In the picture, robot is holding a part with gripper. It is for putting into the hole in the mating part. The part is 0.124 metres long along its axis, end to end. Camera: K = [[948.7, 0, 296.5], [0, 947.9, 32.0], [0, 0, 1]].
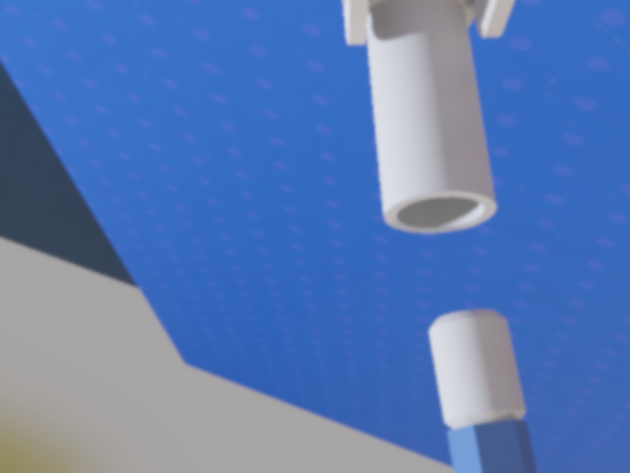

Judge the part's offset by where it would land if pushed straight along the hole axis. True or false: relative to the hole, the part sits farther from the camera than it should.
True

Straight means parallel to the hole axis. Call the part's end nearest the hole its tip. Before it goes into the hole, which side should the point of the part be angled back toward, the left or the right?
It should be angled back toward the right.

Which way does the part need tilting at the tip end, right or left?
Right

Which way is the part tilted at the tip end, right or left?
Left

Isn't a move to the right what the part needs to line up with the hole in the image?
No

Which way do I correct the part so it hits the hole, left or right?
left

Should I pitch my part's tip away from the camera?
Yes.

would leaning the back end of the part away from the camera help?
no

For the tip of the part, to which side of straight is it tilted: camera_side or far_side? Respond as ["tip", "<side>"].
["tip", "camera_side"]
